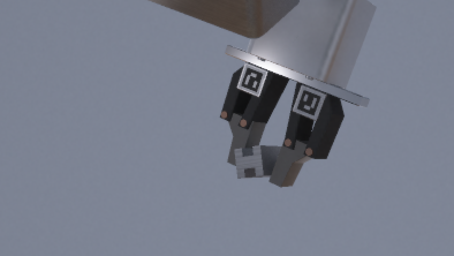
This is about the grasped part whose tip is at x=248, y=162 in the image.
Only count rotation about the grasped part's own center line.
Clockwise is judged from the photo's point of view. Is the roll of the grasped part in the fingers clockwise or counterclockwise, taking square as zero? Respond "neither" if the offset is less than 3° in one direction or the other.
counterclockwise
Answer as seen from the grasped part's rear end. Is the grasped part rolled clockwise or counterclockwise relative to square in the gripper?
clockwise
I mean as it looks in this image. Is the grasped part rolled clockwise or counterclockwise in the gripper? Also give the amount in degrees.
29.1° counterclockwise
